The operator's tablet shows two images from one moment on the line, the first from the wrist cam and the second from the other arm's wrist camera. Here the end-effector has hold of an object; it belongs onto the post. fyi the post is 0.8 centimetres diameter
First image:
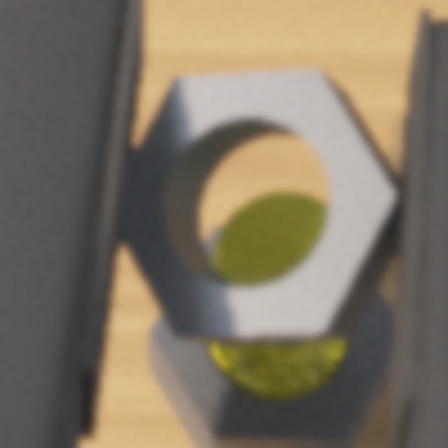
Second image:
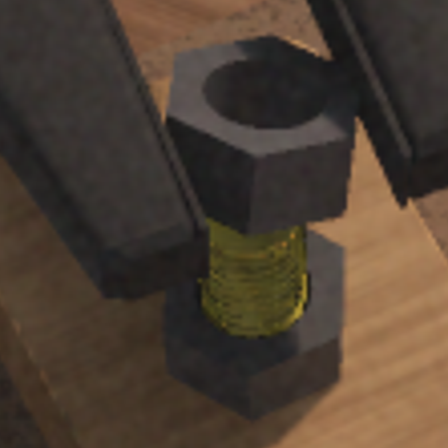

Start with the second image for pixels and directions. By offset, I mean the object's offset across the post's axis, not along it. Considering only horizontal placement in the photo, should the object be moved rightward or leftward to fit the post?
It should be moved leftward.

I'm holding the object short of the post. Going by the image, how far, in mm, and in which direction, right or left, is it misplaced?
1 mm, right

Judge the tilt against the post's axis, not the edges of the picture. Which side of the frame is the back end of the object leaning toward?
Right

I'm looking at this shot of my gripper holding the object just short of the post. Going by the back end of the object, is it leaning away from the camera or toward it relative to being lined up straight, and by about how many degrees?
Away from the camera, 23°

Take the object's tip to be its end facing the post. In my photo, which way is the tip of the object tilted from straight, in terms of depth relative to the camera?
Toward the camera
